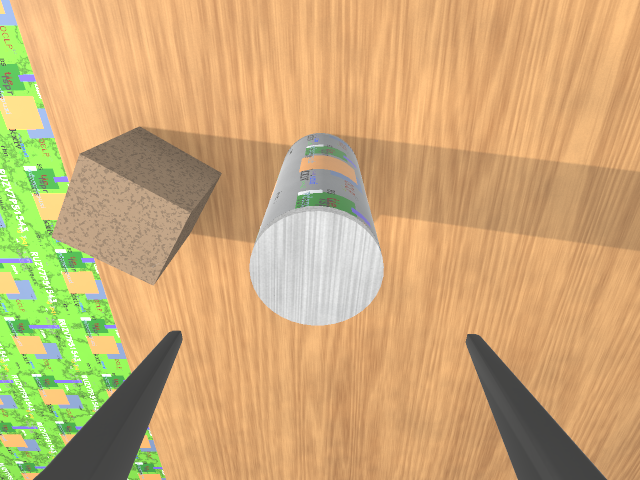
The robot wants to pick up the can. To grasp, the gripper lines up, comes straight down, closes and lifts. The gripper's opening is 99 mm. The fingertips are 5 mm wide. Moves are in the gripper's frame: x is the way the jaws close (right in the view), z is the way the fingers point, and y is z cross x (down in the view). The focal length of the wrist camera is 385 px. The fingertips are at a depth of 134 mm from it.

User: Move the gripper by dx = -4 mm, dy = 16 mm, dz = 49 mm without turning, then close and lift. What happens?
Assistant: It slips out as the fingers close.

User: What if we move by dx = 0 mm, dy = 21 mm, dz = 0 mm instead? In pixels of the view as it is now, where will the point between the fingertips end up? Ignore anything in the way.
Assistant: [323, 379]

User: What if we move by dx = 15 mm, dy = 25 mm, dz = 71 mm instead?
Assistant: [351, 283]

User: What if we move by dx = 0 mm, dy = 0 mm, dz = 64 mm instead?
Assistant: [324, 248]

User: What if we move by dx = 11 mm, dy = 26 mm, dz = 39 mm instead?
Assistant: [347, 322]

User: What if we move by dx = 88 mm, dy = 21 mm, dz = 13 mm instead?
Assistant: [542, 358]

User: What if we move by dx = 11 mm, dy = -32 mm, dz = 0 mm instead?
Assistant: [361, 256]

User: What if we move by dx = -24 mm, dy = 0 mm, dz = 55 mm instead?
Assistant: [273, 257]

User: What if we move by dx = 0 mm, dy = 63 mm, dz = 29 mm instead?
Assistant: [323, 396]
